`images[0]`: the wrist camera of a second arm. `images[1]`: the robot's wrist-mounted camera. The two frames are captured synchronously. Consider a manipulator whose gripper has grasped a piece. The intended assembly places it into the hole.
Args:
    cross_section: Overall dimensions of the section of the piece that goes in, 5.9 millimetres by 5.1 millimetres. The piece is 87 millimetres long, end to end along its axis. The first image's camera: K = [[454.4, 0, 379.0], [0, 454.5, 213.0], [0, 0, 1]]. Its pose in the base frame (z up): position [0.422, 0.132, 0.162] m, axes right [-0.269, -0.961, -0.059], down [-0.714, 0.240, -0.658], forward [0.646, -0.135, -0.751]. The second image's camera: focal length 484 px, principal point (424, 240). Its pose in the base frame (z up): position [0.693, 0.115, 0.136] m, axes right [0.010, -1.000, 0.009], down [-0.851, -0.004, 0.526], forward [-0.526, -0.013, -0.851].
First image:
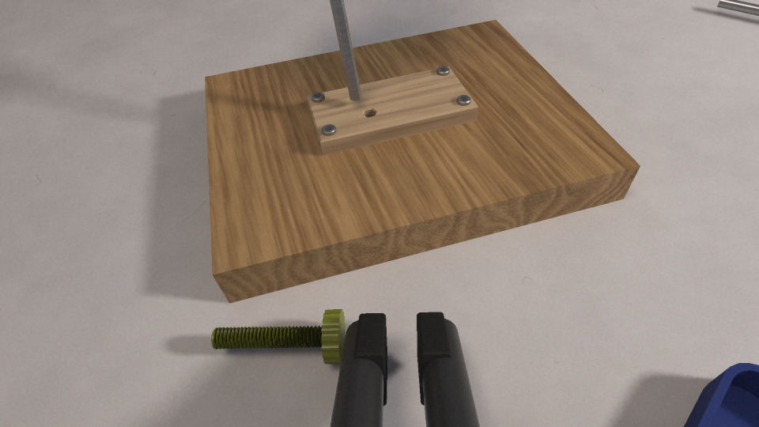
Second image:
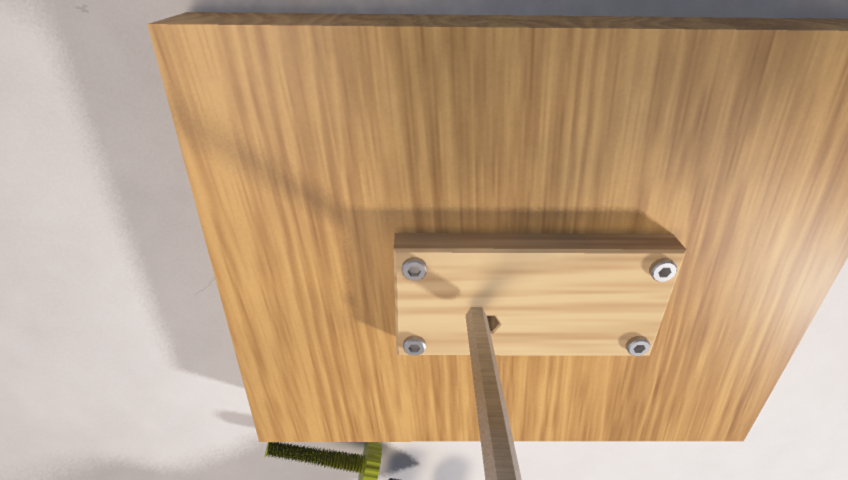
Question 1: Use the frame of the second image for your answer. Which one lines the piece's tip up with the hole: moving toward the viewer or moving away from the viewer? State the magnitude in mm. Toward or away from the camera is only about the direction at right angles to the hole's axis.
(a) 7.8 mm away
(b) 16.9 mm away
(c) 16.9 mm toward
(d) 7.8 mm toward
a

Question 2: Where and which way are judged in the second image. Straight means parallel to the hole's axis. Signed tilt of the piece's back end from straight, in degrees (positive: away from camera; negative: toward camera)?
-14°

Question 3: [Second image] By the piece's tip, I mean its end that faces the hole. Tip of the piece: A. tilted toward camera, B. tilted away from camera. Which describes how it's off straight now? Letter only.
B

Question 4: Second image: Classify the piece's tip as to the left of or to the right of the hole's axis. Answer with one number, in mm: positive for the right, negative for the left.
-3.0

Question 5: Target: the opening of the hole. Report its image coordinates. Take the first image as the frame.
(369, 112)

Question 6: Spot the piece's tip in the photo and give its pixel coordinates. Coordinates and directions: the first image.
(356, 99)

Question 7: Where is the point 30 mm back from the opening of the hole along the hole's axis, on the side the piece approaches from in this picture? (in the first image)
(364, 55)

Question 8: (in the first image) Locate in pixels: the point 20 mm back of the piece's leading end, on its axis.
(348, 57)

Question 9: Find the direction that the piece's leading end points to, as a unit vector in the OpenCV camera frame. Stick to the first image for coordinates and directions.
[0.16, 0.80, 0.58]

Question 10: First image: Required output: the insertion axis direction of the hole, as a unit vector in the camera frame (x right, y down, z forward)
[0.06, 0.66, 0.75]

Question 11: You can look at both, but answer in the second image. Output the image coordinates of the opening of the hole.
(488, 324)

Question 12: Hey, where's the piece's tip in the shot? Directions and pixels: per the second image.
(475, 314)

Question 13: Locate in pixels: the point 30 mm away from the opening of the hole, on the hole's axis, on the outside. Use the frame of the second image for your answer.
(503, 409)

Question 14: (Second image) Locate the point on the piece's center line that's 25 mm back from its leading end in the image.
(484, 364)

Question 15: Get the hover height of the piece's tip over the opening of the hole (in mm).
4.0

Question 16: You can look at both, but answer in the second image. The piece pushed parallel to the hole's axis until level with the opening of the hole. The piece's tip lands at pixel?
(474, 305)

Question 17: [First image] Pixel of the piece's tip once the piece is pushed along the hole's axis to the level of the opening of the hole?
(357, 106)
